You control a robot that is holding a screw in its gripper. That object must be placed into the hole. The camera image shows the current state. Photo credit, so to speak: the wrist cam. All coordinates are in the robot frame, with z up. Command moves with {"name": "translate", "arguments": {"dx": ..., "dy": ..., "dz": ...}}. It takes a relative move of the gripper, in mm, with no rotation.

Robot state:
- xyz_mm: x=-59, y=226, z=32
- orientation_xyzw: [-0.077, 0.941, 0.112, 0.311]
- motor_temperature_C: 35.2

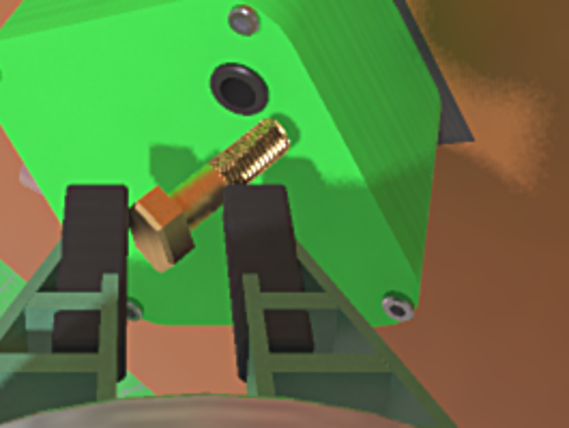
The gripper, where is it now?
x=-59, y=226, z=32
